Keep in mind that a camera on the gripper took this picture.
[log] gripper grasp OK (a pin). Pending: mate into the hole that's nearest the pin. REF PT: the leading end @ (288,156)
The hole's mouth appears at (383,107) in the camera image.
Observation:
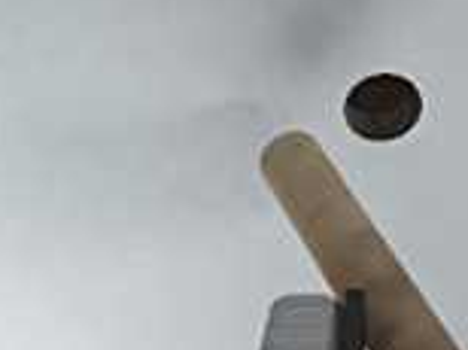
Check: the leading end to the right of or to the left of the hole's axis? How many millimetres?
Left, 11.1 mm
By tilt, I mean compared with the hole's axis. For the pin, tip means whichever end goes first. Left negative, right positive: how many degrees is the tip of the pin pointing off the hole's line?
-15°
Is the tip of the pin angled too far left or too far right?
Too far left
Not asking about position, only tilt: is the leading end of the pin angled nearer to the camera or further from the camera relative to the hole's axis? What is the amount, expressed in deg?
Nearer, 2 deg
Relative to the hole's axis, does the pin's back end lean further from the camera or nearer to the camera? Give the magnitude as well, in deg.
Further, 2 deg
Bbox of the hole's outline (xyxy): [343, 73, 422, 141]
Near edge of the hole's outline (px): (377,74)
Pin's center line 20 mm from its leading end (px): (356,262)
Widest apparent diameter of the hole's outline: 79 px
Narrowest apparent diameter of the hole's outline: 67 px
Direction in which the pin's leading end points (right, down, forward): [-0.41, -0.43, 0.81]
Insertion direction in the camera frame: [-0.16, -0.45, 0.88]
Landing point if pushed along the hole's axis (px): (283,117)
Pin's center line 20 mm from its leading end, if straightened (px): (302,270)
